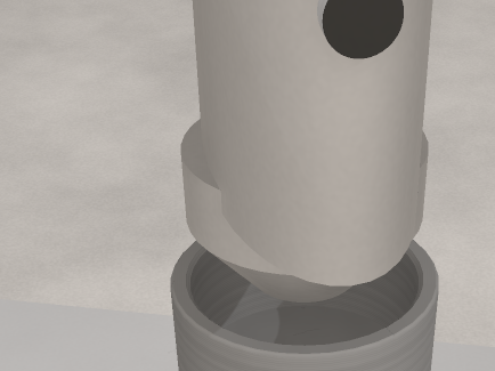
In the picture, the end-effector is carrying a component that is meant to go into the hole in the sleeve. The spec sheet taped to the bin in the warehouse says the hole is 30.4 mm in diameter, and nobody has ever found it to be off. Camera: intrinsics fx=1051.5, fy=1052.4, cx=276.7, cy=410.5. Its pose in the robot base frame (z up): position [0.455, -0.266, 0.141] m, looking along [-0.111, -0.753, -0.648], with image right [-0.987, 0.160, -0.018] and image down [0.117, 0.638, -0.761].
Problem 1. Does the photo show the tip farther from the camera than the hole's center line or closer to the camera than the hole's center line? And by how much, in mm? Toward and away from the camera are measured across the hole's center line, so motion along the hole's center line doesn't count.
0 mm
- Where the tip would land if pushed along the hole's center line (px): (304, 273)
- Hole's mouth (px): (304, 274)
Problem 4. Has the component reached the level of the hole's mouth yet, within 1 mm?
Yes
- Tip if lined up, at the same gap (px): (304, 273)
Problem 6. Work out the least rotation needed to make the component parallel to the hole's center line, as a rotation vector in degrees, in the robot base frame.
[0, 0, 0]
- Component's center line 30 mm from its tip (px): (304, 50)
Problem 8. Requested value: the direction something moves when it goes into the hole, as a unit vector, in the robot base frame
[0.00, 0.00, -1.00]
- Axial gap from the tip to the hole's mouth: 0 mm
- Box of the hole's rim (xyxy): [190, 216, 418, 342]
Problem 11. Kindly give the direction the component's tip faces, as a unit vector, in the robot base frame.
[0.00, 0.00, -1.00]
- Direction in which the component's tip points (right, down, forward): [0.02, 0.76, 0.65]
